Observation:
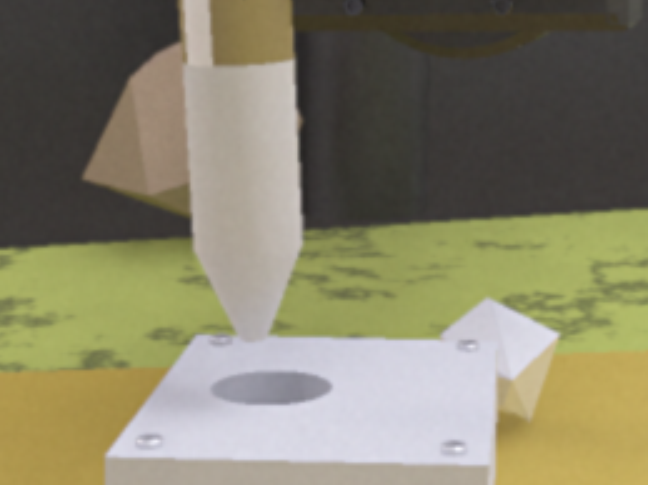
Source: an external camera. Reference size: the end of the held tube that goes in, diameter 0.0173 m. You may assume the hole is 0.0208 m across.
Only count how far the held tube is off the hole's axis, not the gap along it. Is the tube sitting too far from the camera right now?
No

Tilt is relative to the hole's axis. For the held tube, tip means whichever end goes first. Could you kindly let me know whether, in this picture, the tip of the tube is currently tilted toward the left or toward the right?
The tip is tilted toward the right.

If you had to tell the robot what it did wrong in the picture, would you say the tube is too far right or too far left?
I'd say it's too far left.

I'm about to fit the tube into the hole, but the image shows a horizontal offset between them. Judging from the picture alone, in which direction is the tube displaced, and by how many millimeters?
Left, 3.0 mm.
